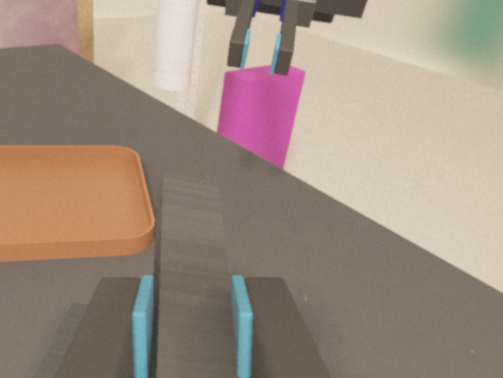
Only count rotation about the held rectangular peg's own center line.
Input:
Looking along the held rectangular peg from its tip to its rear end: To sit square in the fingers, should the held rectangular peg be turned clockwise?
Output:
yes
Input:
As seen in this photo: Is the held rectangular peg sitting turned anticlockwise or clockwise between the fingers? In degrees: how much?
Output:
clockwise, 15 degrees
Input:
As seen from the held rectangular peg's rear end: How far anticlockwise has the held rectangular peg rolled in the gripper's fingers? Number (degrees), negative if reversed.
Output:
-15
